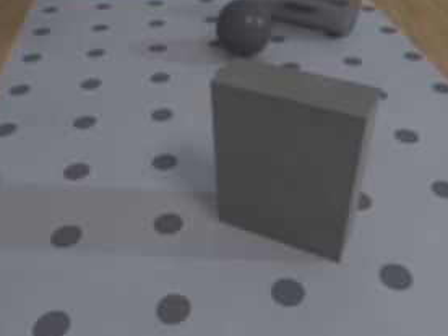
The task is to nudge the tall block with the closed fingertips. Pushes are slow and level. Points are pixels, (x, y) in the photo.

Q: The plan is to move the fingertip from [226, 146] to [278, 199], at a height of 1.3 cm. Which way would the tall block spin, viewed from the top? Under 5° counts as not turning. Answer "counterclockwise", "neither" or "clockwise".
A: counterclockwise
